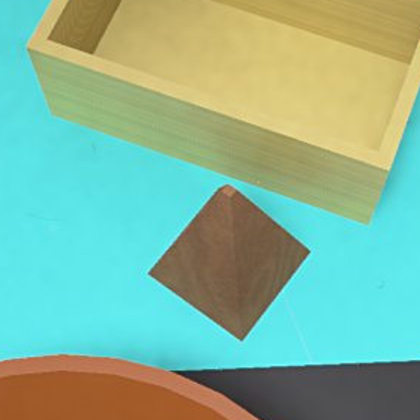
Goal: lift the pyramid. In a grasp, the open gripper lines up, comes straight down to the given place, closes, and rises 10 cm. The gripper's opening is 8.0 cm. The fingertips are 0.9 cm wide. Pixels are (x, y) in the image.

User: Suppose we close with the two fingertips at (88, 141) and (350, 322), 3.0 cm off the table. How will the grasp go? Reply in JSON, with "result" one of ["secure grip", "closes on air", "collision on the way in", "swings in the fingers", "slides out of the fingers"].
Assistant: {"result": "secure grip"}
